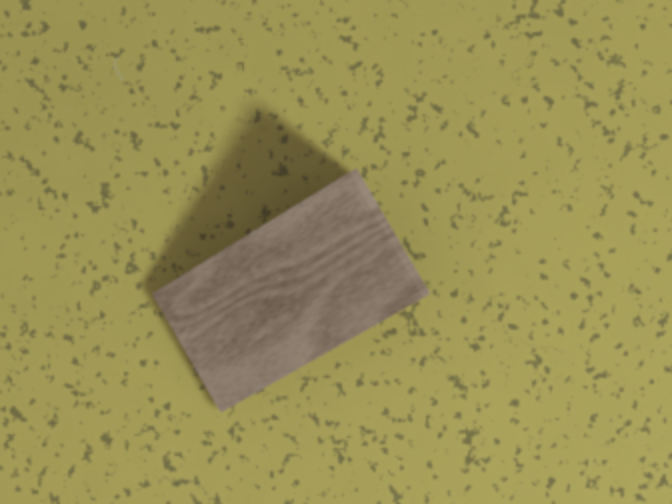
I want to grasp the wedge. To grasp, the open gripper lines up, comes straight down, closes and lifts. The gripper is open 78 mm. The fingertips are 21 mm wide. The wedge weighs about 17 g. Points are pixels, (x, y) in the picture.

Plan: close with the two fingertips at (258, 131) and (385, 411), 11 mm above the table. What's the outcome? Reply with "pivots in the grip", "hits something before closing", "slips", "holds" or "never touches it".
holds
